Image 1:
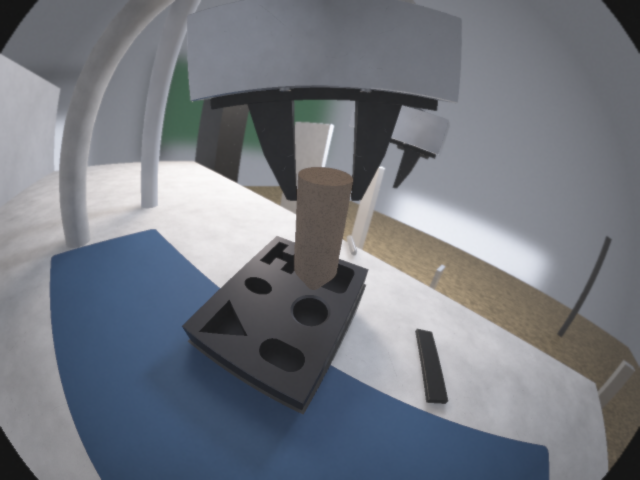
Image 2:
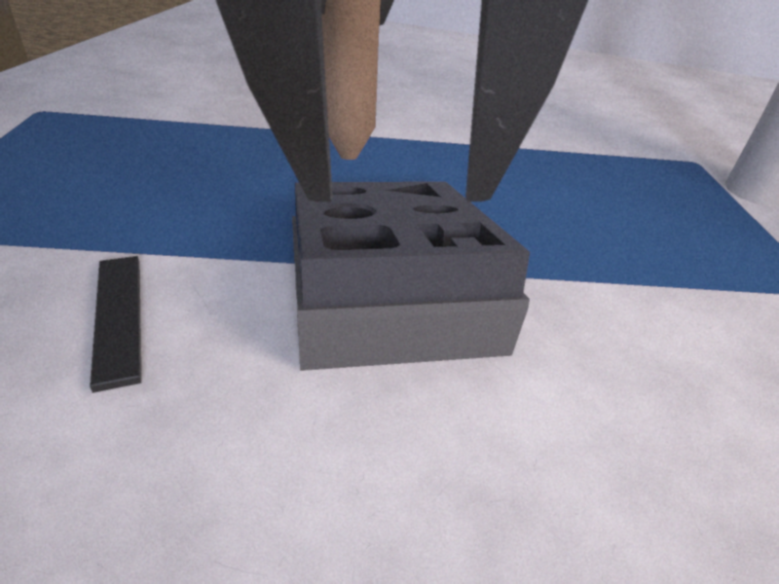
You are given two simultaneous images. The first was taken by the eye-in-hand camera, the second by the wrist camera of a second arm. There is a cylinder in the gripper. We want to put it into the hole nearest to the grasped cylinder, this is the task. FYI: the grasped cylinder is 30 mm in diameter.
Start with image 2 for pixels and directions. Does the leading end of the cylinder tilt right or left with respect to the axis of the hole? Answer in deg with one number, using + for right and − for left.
-1

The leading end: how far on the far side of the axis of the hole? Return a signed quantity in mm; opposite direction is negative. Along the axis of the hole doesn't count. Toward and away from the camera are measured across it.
-0.1

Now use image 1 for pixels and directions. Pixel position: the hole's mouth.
[310, 310]

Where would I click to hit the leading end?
[313, 285]

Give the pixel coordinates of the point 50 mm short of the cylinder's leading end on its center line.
[319, 229]

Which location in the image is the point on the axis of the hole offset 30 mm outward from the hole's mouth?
[313, 287]

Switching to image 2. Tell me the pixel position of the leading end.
[348, 158]

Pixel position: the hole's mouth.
[348, 210]

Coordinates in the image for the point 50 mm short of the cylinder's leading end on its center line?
[350, 64]

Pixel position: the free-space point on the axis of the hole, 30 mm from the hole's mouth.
[348, 160]

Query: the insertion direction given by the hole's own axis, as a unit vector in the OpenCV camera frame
[-0.04, 0.91, 0.42]

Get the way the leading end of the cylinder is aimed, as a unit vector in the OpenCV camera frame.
[-0.05, 0.90, 0.43]

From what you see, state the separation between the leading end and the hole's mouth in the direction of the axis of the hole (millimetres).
31.5 mm

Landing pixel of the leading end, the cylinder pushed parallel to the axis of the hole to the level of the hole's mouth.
[348, 210]

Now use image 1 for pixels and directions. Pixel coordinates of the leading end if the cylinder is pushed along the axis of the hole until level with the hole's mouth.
[310, 310]
